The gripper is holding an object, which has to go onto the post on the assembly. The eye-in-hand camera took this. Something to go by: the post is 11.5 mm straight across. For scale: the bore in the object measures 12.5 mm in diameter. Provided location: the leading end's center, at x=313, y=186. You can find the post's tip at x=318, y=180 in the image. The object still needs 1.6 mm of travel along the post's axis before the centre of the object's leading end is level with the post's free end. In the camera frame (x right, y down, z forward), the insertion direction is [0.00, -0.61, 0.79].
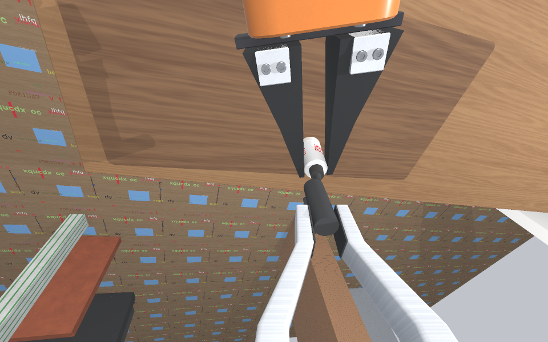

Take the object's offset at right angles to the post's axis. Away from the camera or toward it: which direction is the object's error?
Away from the camera.
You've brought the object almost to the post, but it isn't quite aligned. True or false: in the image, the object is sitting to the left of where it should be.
True
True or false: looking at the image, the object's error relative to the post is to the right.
False
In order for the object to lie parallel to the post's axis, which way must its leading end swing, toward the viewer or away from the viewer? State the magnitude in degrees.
7° toward
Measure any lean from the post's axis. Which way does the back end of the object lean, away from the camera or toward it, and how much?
Toward the camera, 7 degrees.
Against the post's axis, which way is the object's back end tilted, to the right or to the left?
right
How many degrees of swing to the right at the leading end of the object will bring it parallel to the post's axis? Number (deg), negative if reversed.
3
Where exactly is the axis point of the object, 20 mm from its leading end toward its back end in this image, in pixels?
x=318, y=203
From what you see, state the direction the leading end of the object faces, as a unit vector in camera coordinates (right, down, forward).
[-0.02, -0.50, 0.86]
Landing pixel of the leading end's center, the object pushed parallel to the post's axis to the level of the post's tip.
x=313, y=185
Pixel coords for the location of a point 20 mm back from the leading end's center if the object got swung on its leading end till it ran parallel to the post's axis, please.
x=317, y=205
